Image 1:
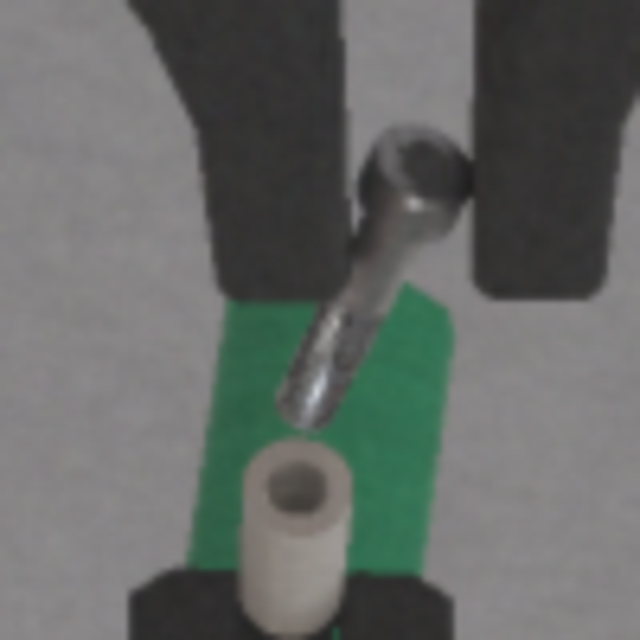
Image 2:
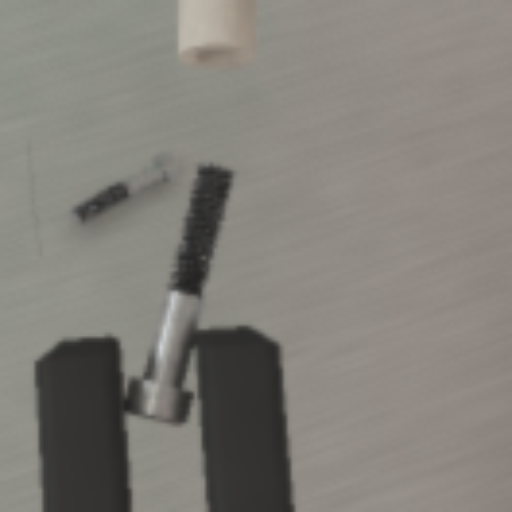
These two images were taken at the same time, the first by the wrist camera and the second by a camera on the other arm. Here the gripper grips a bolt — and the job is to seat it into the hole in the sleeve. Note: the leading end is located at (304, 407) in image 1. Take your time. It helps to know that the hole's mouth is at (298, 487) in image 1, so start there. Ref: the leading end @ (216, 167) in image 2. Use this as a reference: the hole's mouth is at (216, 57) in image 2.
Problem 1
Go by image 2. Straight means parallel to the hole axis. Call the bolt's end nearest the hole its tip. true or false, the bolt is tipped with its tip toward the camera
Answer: true

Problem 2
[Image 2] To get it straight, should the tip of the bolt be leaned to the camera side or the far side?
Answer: Lean it 6° to the far side.

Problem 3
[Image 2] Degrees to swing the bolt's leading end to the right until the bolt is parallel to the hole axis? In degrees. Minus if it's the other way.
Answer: -14
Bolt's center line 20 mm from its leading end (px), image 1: (400, 212)
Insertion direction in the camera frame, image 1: [-0.08, 0.33, 0.94]
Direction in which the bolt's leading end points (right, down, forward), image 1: [-0.32, 0.41, 0.85]
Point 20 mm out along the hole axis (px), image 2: (216, 263)
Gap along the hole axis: 10.8 mm
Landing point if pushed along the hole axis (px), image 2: (216, 57)
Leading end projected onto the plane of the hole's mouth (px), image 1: (298, 486)
